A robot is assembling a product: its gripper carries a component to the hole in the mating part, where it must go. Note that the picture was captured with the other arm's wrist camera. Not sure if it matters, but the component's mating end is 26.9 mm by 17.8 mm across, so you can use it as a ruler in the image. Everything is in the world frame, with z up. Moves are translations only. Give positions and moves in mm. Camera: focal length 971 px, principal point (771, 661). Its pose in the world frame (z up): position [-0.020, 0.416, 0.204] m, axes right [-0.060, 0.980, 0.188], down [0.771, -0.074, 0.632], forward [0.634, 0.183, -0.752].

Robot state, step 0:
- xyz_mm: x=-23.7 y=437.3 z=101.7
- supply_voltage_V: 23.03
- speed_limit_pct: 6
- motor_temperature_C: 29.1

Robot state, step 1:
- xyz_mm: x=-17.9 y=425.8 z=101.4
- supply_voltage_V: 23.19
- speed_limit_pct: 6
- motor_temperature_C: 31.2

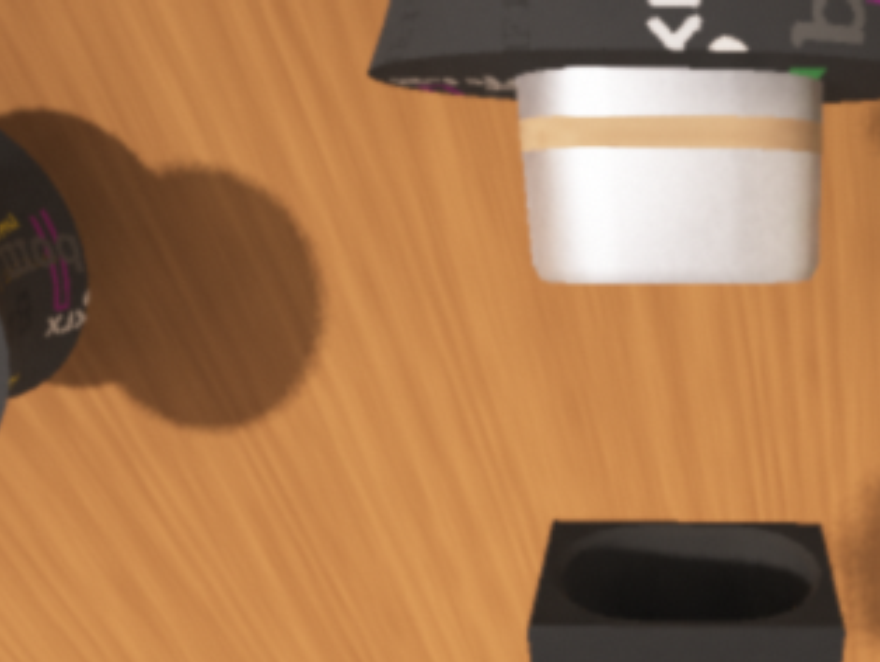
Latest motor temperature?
31.2 C
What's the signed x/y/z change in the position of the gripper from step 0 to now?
x=5.8 y=-11.5 z=-0.3
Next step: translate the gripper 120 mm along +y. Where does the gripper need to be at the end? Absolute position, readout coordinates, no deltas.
x=-17.9 y=545.8 z=101.4
